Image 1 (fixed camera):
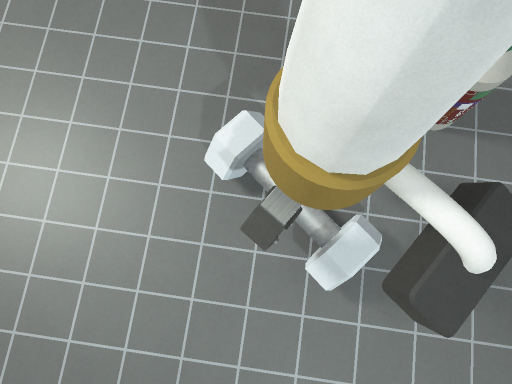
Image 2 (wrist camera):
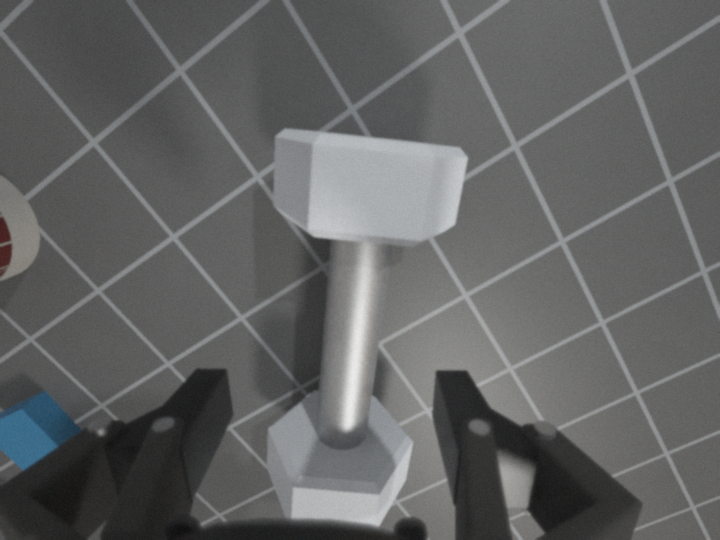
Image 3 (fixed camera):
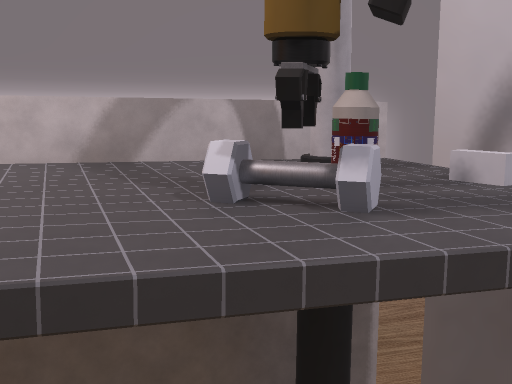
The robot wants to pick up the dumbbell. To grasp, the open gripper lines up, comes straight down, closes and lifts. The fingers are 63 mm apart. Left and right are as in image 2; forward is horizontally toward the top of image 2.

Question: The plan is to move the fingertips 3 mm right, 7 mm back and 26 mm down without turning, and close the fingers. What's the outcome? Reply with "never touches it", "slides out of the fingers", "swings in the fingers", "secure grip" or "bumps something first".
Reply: never touches it

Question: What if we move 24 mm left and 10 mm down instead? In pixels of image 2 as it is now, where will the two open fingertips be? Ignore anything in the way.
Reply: (168, 373) and (356, 375)

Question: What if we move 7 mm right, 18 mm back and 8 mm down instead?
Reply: (265, 421) and (447, 422)
